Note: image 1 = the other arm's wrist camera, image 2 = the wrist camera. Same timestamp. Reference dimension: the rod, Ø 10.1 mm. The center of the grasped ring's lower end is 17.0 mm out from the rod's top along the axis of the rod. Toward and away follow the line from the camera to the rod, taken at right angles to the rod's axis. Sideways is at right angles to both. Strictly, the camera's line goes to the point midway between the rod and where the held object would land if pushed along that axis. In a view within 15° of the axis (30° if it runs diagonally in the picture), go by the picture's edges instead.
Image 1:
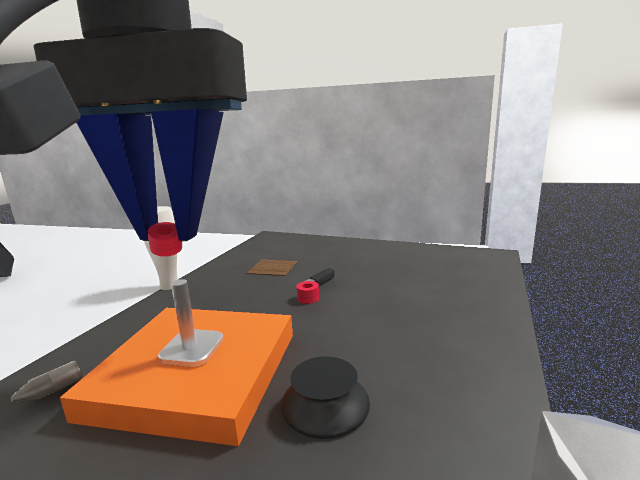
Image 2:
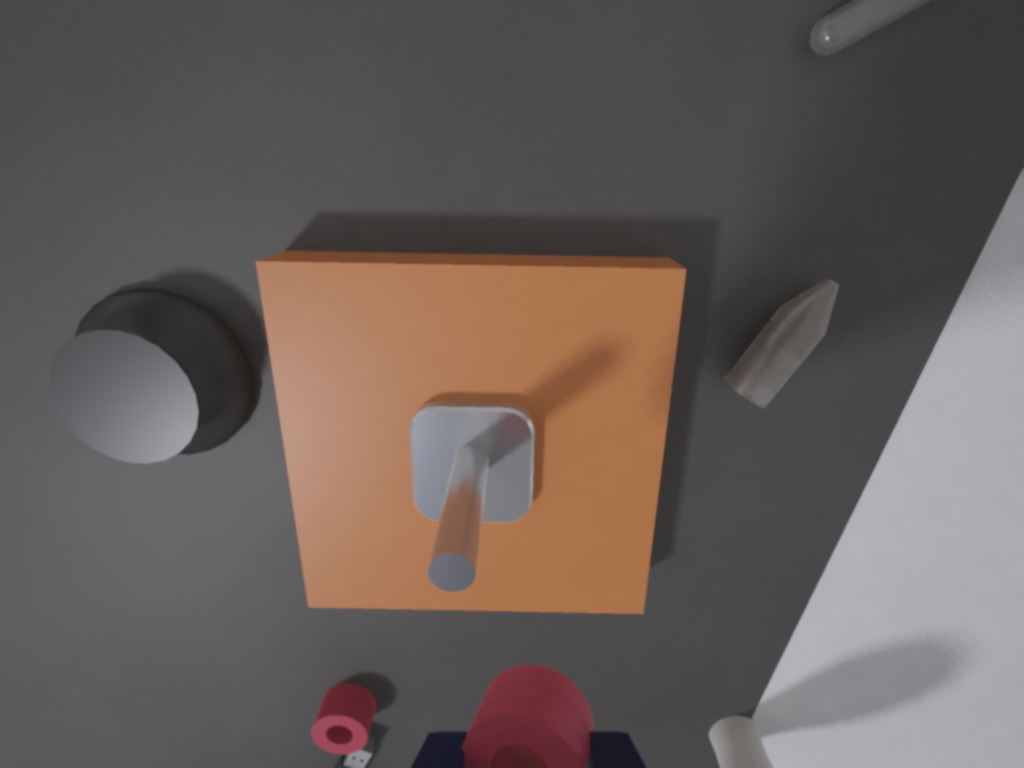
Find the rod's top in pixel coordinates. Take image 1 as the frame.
x=178, y=282
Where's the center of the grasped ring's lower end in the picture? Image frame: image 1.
x=166, y=247
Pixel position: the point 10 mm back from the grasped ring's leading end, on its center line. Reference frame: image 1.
x=165, y=235
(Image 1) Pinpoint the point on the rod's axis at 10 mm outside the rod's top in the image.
x=176, y=268
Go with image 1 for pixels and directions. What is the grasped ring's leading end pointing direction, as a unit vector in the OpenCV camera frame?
[-0.14, 0.82, 0.56]
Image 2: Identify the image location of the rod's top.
x=451, y=572
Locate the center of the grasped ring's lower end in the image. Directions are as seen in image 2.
x=537, y=715
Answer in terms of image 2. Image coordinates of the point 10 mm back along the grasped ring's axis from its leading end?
x=526, y=754
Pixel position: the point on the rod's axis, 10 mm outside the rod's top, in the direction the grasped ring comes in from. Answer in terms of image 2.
x=445, y=607
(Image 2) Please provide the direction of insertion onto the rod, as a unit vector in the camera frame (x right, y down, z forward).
[0.01, -0.37, 0.93]
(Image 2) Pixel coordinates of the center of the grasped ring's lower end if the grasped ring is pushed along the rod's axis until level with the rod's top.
x=536, y=646
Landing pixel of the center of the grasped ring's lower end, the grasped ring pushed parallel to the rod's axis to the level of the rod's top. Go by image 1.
x=170, y=270
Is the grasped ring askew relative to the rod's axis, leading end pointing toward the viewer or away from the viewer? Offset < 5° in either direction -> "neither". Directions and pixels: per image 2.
away
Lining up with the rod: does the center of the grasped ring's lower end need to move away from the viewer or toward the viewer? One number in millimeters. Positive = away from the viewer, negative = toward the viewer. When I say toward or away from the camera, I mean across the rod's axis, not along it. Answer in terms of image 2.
-18.8
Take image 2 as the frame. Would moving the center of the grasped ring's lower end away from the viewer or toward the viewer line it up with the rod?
toward
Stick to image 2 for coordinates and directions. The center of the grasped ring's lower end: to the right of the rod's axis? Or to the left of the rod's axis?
right
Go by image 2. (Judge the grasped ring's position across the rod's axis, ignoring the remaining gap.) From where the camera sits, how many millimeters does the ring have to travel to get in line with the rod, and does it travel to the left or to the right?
19.1 mm, to the left
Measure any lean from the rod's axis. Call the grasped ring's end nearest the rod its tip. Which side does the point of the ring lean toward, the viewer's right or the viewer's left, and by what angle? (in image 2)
The viewer's right, 14°
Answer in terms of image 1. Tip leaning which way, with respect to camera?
Away from the camera.
